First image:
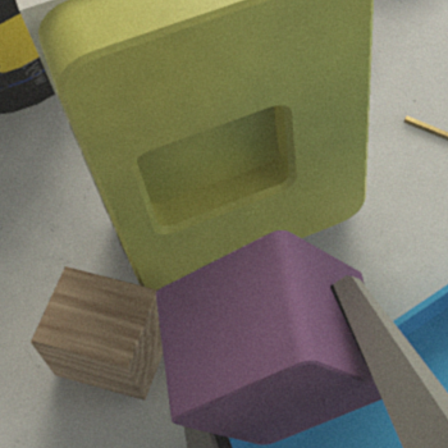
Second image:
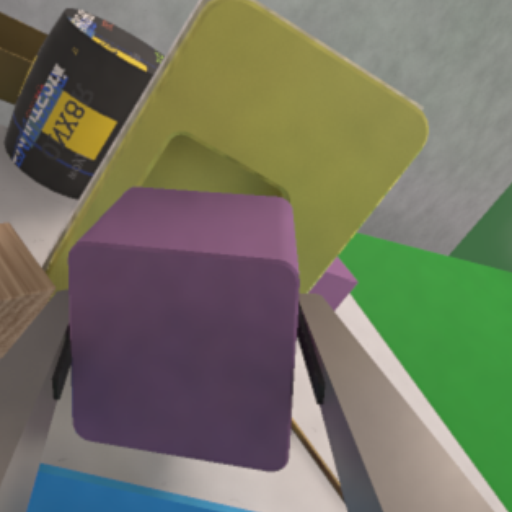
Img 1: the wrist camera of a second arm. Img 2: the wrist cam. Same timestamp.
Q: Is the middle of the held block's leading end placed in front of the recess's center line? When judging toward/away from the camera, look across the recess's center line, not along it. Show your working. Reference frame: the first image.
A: The first image: leading end at (261, 282), recess at (220, 173)
The second image: leading end at (203, 271), recess at (198, 216)
Let g be the gap along the axis, d the offset away from the first image's camera, and s the offset to the right in the first image
s ≈ -1.9 mm
In the first image it looks 34.1 mm out along the axis: 0.85 g + 0.52 d = 34.1
In the second image it looks 14.7 mm out along the axis: 0.46 g + 0.79 d + 0.41 s = 14.7
Solving: g = 43.7 mm, d = -5.8 mm
=> Yes
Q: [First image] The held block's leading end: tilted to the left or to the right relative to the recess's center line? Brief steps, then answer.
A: Leading end at (261, 282)
30 mm back along its center line: (279, 379)
If it were straight, that would be at (300, 373)
The difference has a component of 21.6 px to the left
At about 3.64 px/mm, that's 21.6 / 3.64 = 5.9 mm
Its rear end leans asin(5.9 / 30) = 11° that way, so its leading end points to the right
=> Right
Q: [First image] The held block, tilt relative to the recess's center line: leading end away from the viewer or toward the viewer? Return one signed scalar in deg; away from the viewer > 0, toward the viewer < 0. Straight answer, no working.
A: 2
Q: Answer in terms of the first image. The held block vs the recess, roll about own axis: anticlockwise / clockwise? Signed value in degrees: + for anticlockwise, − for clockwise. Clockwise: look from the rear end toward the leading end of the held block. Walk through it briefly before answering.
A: Across its leading end, its midline runs from (201, 311) to (324, 251)
Matched to the recess, that would run from (185, 297) to (336, 267)
So it's rolled about 31° anticlockwise
=> 31
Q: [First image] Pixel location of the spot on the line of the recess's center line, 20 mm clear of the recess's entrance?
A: (242, 223)
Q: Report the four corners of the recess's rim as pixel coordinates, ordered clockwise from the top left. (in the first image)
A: (136, 159), (285, 105), (292, 184), (161, 234)
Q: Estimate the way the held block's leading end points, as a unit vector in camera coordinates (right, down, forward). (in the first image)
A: [-0.20, -0.82, 0.53]
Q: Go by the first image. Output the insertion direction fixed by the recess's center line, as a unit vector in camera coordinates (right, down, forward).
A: [-0.39, -0.77, 0.50]
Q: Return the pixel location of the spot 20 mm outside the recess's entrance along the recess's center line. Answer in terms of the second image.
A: (199, 245)
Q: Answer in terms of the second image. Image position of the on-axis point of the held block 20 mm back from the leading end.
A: (191, 310)
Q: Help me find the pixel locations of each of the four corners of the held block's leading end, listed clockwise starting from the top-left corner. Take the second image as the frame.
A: (125, 187), (291, 199), (282, 354), (126, 334)
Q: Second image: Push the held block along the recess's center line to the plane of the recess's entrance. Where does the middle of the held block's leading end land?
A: (200, 202)
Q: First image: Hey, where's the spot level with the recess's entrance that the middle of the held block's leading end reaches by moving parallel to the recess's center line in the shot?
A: (211, 167)
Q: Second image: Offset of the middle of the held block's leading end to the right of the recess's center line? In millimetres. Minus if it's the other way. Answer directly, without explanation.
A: 1.0
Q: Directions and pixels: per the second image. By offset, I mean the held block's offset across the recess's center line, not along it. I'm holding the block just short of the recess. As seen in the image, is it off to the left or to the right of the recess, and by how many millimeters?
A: To the right, 1.0 mm
